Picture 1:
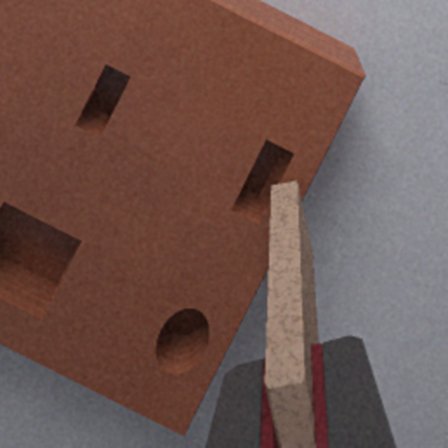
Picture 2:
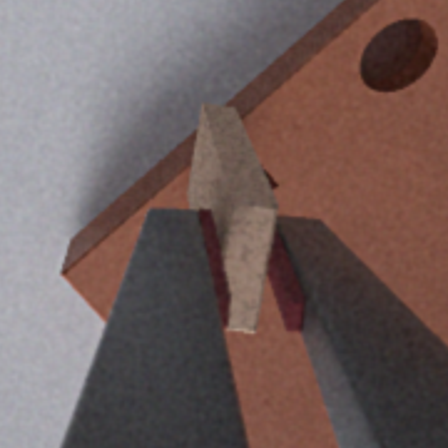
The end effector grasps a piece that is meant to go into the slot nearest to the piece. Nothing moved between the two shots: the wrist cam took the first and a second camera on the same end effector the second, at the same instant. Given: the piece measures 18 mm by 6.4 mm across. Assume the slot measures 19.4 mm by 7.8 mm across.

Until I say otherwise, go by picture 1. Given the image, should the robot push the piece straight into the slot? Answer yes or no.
No. Tilt the piece's tail end 3° right, pivoting on its tip. Twist it 39° clockwise, as seen from its tail end. Shift the piece 7 mm left and 9 mm closer to the camera. Then guide it straight in.
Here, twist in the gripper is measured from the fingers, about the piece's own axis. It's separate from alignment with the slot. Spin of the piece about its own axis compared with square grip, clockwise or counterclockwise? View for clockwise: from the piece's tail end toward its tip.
clockwise
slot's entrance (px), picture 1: (262, 181)
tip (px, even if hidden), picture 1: (292, 217)
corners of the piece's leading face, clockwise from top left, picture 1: (274, 186), (295, 181), (310, 249), (288, 253)
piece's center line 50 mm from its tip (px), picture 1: (296, 424)
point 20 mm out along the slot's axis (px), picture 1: (263, 238)
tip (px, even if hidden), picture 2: (210, 149)
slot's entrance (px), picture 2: (228, 202)
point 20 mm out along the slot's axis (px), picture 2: (236, 243)
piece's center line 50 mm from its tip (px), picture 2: (242, 260)
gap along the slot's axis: 0 mm
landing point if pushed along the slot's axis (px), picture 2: (210, 149)
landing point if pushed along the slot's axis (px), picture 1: (292, 216)
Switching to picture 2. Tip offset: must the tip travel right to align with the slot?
yes
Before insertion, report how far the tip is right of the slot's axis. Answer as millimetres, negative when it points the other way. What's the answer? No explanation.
-2
